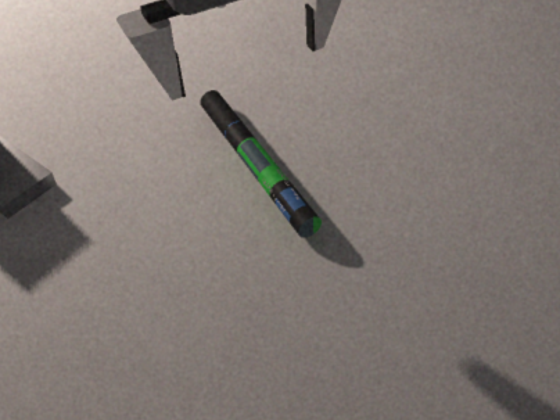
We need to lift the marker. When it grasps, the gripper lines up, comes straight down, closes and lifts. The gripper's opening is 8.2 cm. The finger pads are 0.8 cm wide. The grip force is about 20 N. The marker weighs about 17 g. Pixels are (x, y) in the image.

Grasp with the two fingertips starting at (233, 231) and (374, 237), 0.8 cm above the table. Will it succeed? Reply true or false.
false
